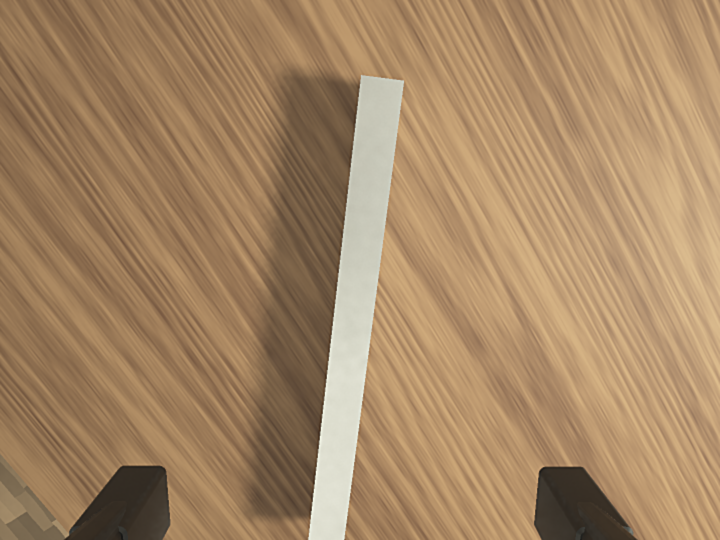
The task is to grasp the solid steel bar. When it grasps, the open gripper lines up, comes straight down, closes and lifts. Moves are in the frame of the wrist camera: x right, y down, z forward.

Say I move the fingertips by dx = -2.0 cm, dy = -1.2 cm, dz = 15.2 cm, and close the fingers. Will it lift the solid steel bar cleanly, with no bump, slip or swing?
Yes

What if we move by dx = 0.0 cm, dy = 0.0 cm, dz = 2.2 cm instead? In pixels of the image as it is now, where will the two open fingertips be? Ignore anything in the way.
[204, 454] and [503, 455]

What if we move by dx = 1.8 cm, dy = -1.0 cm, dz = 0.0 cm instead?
[257, 446] and [622, 447]

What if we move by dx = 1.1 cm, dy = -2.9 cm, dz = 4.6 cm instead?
[268, 325] and [515, 327]
